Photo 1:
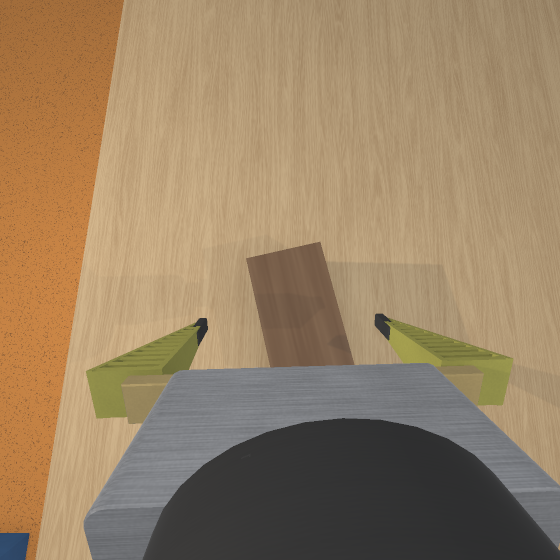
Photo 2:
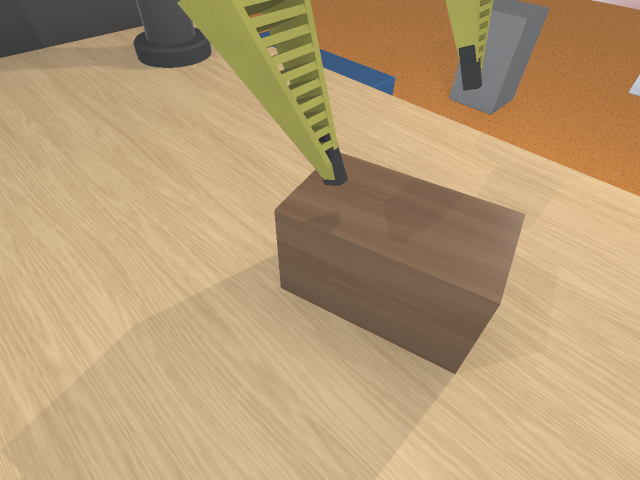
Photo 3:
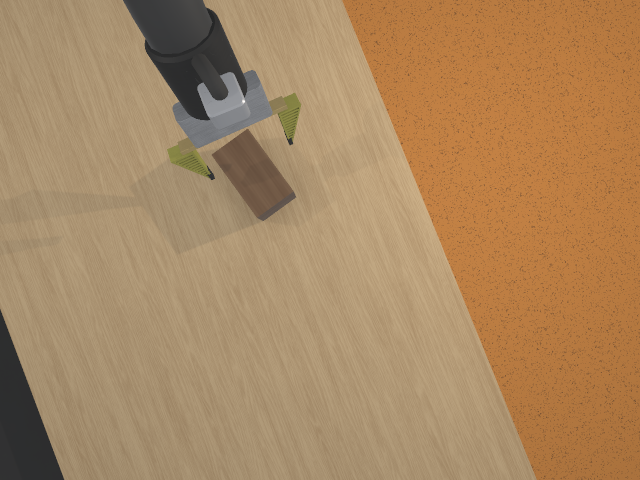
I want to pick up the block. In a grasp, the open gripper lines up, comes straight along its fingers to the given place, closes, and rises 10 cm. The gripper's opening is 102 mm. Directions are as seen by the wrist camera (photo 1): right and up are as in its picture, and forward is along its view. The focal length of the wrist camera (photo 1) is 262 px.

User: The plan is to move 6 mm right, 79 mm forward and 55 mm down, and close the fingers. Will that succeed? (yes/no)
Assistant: yes
